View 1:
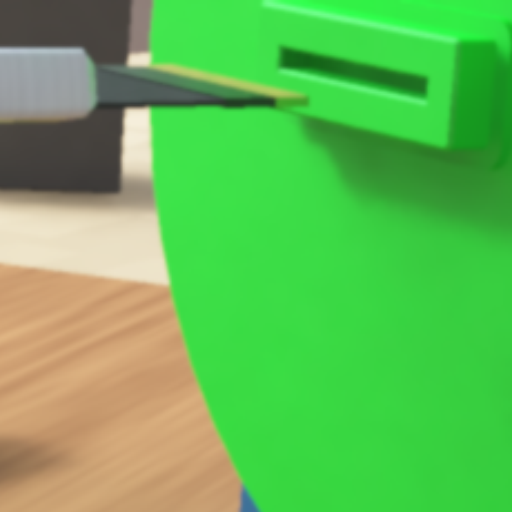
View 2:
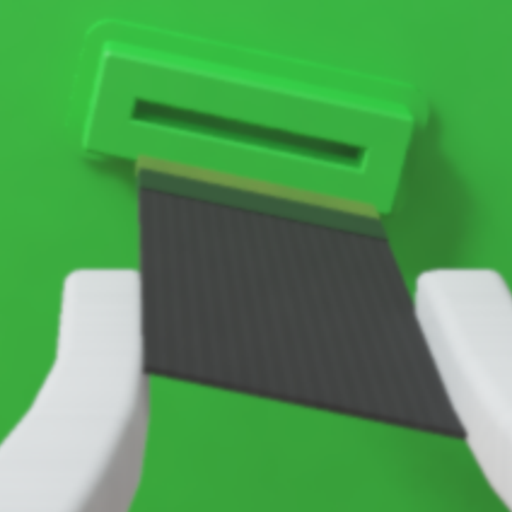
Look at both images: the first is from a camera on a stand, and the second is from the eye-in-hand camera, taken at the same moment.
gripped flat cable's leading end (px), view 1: x=238, y=85
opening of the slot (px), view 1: x=350, y=73
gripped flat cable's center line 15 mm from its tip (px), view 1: x=113, y=87
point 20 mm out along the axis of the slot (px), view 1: x=189, y=75
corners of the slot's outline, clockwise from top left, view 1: x=280, y=47, x=426, y=78, x=424, y=101, x=278, y=68
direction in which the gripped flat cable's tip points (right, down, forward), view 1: [0.80, -0.12, 0.59]
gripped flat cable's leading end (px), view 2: x=255, y=185
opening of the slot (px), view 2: x=249, y=135
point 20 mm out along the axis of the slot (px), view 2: x=262, y=194
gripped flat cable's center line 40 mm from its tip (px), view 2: x=293, y=348
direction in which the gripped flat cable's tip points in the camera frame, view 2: [-0.01, -0.20, 0.98]
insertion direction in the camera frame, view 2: [0.00, -0.20, 0.98]
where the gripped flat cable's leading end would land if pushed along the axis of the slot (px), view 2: x=246, y=144
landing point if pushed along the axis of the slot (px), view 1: x=349, y=83
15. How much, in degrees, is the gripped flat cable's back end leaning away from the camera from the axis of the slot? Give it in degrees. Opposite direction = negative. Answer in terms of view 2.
0
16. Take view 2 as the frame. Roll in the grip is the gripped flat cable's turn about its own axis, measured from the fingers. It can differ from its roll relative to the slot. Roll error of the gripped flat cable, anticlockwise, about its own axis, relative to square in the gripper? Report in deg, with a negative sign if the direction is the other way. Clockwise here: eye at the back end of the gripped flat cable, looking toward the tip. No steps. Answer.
-13
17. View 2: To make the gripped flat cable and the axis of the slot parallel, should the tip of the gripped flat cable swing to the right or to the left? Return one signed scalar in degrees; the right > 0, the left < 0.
0
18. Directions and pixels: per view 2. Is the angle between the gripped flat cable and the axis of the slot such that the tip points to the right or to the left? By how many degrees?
0°
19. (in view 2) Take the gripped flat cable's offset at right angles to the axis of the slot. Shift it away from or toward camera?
Toward
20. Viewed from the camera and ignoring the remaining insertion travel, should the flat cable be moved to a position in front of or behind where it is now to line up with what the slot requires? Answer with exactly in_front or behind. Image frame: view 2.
in_front
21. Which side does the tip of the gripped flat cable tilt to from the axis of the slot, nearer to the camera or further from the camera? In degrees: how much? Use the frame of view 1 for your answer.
0°
